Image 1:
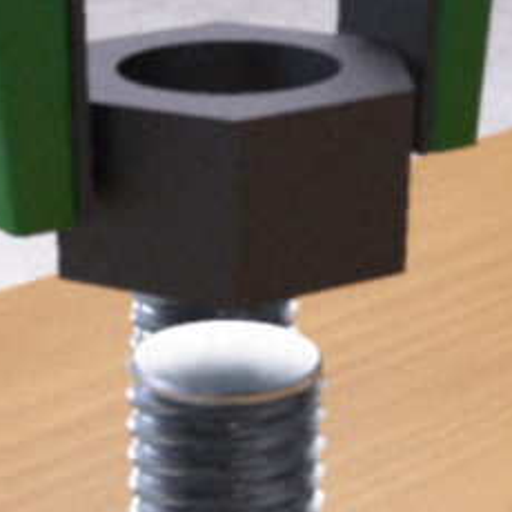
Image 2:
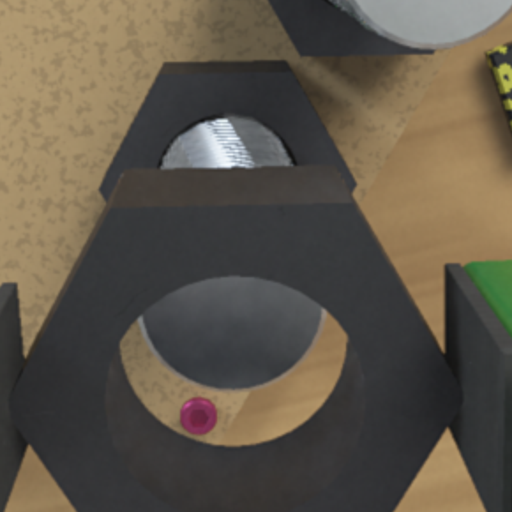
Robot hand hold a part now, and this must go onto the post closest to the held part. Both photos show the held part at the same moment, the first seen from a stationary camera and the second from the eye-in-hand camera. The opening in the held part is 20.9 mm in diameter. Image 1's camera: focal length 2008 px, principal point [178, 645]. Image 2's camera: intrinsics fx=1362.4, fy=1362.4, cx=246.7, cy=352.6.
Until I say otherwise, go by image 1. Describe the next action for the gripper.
It's lined up and straight, so guide it straight on.
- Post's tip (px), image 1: [226, 355]
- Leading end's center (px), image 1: [228, 245]
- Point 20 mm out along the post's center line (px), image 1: [226, 155]
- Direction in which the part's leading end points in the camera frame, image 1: [0.01, 0.87, 0.50]
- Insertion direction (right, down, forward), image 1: [0.01, 0.87, 0.50]
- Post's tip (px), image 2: [231, 303]
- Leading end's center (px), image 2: [233, 340]
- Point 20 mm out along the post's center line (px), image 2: [234, 367]
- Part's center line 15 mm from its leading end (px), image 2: [235, 394]
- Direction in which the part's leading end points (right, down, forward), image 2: [-0.02, -0.30, 0.95]
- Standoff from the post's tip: 11.3 mm
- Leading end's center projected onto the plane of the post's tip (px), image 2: [232, 306]
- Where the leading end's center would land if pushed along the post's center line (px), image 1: [228, 356]
